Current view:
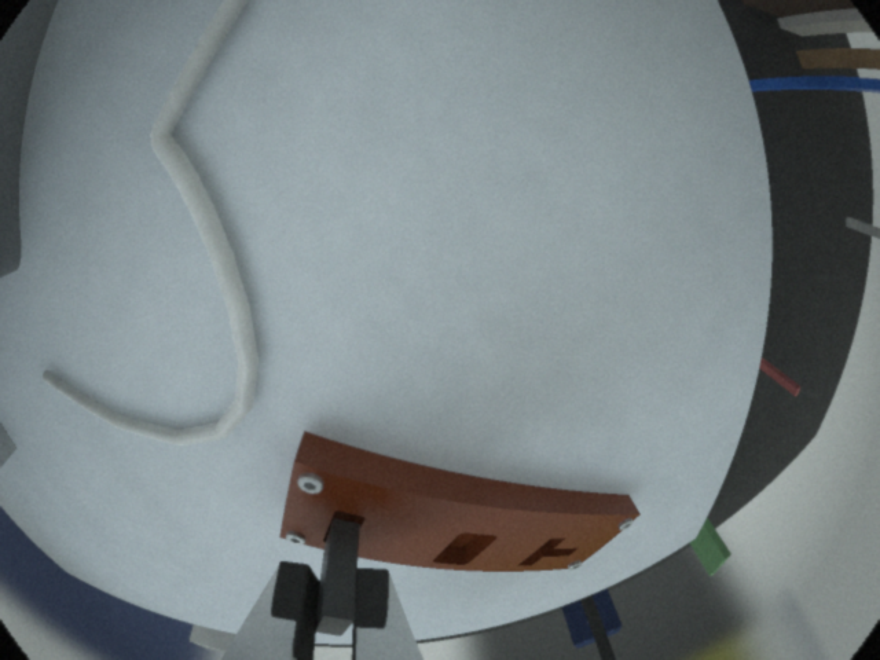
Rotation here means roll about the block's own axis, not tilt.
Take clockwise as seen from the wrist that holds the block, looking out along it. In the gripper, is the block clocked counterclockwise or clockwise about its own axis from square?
Clockwise
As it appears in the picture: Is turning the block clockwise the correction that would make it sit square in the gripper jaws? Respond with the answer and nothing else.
No
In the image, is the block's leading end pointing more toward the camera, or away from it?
Away
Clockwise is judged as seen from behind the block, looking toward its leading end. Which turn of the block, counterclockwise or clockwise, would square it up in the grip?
Counterclockwise
